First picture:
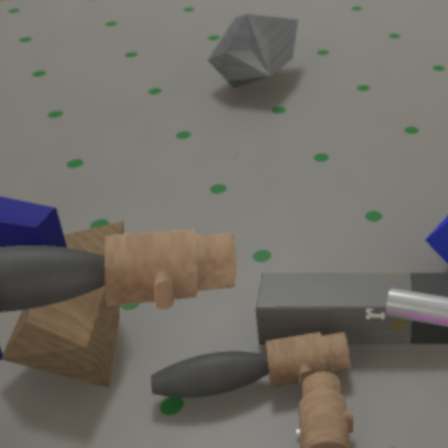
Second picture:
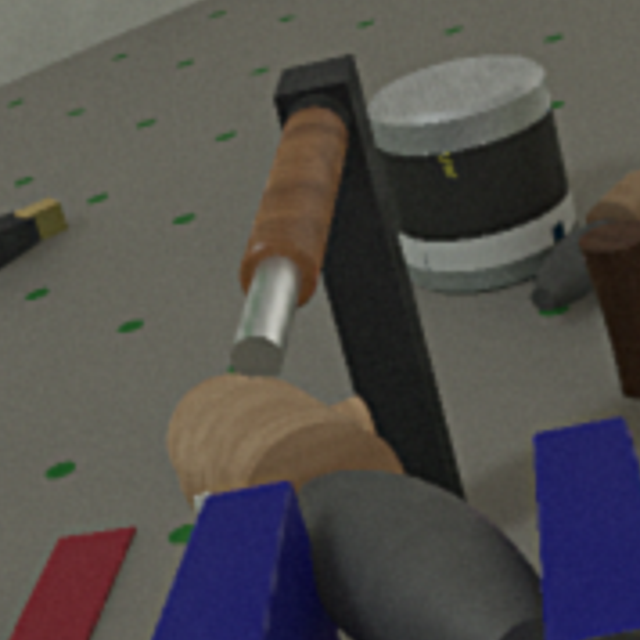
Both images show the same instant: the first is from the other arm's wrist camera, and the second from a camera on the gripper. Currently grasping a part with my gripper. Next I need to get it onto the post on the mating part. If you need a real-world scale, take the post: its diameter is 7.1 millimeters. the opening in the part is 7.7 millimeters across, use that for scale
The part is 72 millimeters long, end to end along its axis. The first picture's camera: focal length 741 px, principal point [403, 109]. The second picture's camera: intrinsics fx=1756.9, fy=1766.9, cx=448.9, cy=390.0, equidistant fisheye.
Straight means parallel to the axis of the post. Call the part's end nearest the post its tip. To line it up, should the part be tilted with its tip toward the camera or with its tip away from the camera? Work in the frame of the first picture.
Tilt it 25° with its tip toward the camera.

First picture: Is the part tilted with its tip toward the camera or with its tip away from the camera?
It's tilted 25° with its tip away from the camera.

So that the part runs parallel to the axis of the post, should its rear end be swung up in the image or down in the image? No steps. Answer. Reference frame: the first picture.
Up

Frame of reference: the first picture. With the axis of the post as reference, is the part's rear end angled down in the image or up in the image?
Down

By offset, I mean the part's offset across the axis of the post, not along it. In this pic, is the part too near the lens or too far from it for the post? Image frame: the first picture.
Too near

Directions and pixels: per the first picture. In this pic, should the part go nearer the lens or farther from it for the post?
Farther

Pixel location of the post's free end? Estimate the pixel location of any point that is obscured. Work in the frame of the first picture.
[388, 301]

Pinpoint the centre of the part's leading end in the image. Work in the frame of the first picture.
[233, 259]

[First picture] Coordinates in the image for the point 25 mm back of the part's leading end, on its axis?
[129, 268]

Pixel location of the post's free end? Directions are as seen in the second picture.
[256, 359]

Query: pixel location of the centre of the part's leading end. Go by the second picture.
[227, 436]

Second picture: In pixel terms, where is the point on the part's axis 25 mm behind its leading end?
[306, 495]

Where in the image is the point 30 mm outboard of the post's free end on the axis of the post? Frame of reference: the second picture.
[228, 472]

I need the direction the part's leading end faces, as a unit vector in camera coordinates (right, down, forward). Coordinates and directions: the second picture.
[-0.42, -0.20, 0.88]

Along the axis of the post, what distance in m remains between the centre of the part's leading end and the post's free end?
0.040 m

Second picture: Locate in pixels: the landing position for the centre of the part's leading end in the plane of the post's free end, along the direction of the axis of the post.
[267, 288]

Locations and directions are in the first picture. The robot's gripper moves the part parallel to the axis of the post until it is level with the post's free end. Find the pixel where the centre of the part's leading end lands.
[386, 284]

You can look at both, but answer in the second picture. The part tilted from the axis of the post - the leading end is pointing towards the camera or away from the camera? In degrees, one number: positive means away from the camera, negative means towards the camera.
21

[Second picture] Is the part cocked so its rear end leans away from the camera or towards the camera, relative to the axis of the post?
Towards
